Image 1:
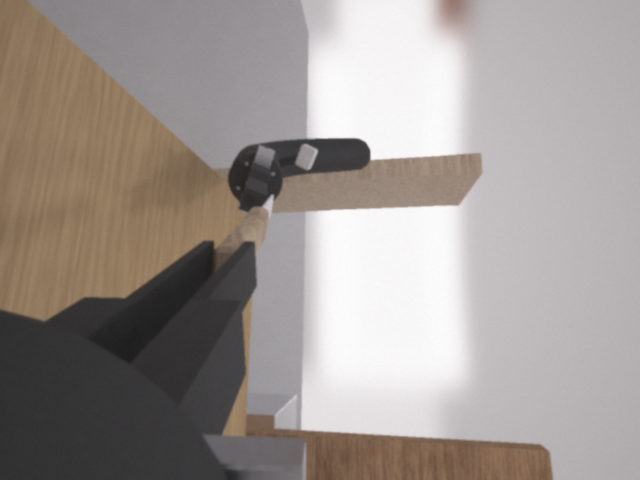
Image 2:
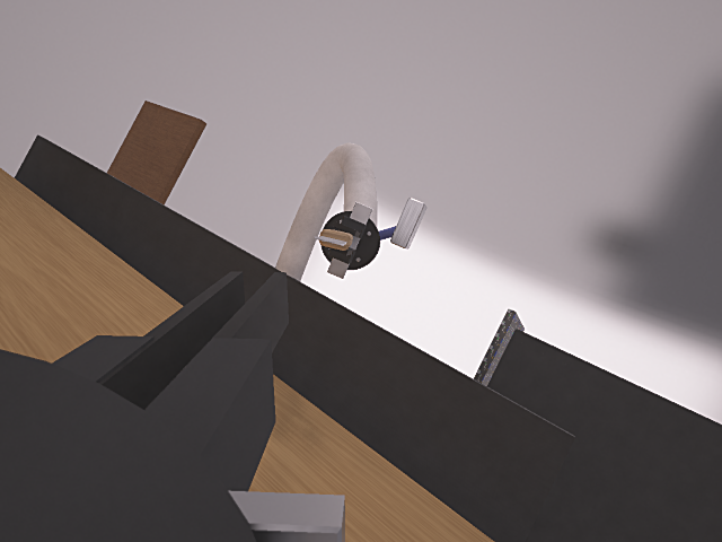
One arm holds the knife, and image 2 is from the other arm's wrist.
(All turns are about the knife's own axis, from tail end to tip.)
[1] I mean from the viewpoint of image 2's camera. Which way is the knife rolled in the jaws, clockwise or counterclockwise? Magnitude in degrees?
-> 9.8° counterclockwise
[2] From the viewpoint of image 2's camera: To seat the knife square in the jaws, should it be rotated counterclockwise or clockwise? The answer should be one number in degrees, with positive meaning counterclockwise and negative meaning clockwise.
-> -9.8
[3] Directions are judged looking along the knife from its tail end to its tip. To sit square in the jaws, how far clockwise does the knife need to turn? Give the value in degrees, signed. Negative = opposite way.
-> -9.8
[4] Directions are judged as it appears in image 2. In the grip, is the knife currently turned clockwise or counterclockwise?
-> counterclockwise
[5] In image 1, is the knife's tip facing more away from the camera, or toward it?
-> away
